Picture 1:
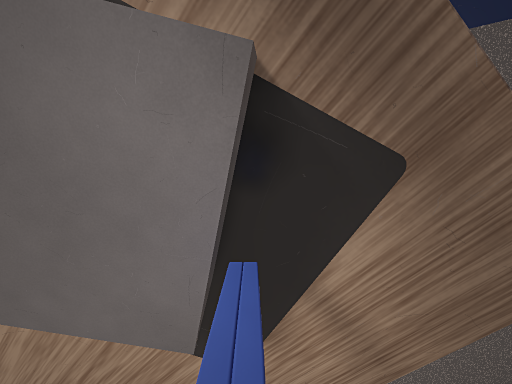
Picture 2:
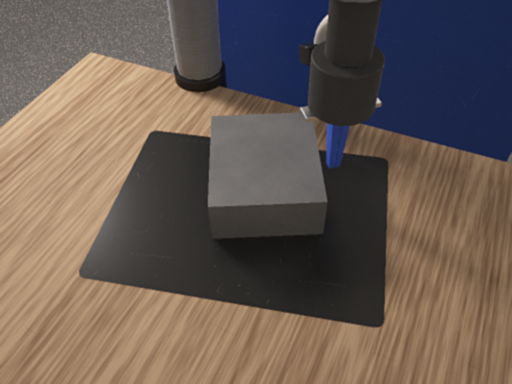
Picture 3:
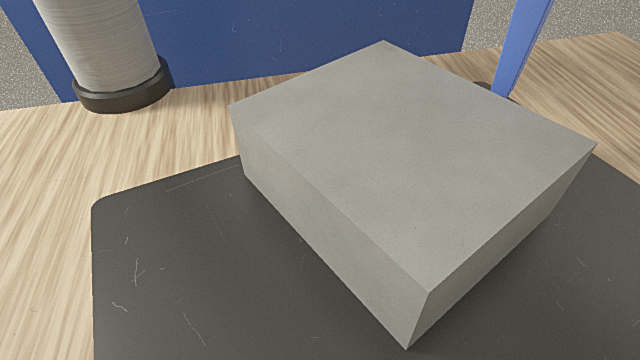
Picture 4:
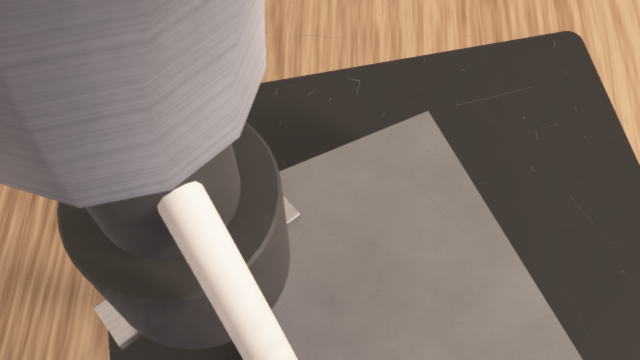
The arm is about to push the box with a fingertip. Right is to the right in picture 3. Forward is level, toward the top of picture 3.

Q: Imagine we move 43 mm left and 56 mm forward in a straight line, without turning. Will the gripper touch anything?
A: No
